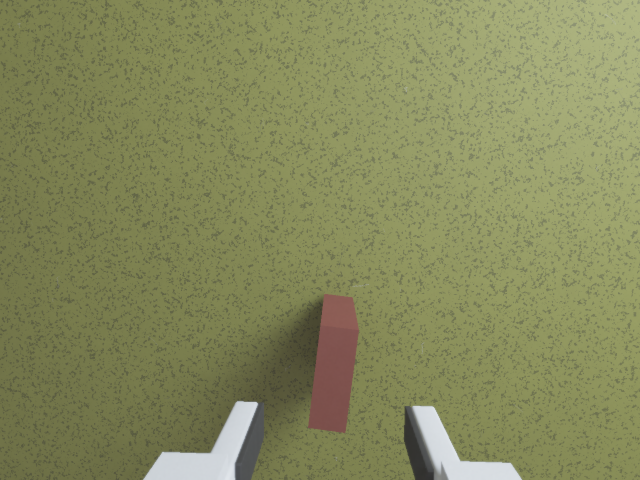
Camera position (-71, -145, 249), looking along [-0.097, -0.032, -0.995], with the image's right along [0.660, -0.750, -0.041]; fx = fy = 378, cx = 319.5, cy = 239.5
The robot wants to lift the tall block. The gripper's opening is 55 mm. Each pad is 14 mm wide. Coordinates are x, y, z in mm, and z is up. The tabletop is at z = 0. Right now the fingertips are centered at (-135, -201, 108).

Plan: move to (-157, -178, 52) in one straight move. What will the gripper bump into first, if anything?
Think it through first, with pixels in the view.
Path of the gripper's tip: (333, 421) to (274, 363)
Height above the table: 108 mm to 52 mm
After 49 mm, a finger hits the tall block at (343, 362).
Answer: The tall block

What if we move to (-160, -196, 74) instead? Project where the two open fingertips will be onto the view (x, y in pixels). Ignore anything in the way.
(236, 409) and (348, 412)

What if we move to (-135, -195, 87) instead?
(262, 384) and (385, 387)

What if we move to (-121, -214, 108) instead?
(311, 415) and (452, 418)

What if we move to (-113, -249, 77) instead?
(382, 416) and (499, 419)
